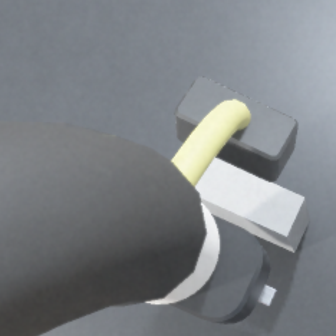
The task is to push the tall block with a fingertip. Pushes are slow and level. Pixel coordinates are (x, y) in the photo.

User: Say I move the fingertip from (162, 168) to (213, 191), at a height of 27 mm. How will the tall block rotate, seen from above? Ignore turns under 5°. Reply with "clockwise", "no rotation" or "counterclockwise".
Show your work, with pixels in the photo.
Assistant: In the photo, it goes mostly right.
The center of mass is at (249, 204). Projected to the push's height, it's at (251, 208).
The push's line passes through the center of mass.
Pushing right, through the center of mass, slides it with almost no turn.
Answer: no rotation
